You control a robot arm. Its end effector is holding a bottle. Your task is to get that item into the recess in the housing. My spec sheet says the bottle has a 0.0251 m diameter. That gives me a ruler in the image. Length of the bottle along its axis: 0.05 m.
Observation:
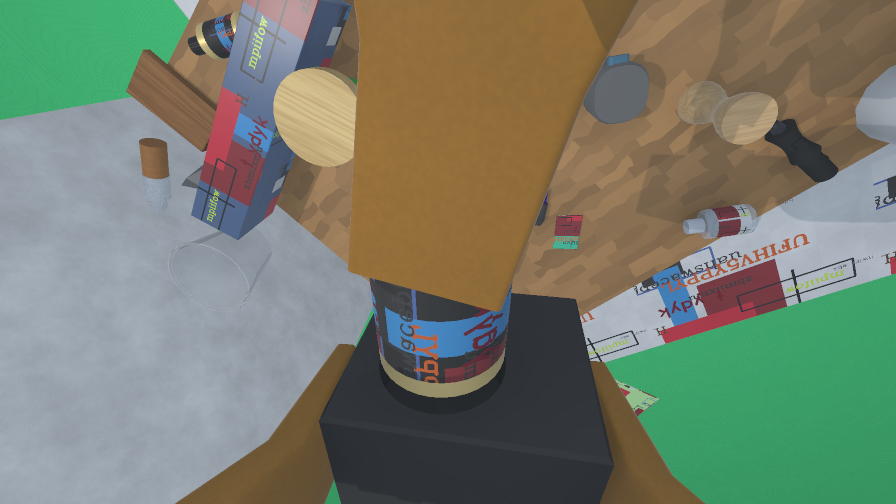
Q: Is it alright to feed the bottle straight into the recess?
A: Yes. It's lined up and straight, so push it straight in.
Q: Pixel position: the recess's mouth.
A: (442, 358)
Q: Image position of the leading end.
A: (442, 352)
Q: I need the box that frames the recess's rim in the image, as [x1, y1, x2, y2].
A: [379, 317, 505, 414]
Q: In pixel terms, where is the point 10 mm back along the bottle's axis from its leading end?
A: (441, 314)
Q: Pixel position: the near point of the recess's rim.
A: (443, 414)
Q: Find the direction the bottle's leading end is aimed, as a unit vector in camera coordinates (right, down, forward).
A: [0.00, 0.86, 0.50]
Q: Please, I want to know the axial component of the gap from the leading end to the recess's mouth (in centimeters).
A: 0.18
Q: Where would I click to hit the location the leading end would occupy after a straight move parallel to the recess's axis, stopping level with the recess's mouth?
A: (442, 358)
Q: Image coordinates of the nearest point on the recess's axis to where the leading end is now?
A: (442, 352)
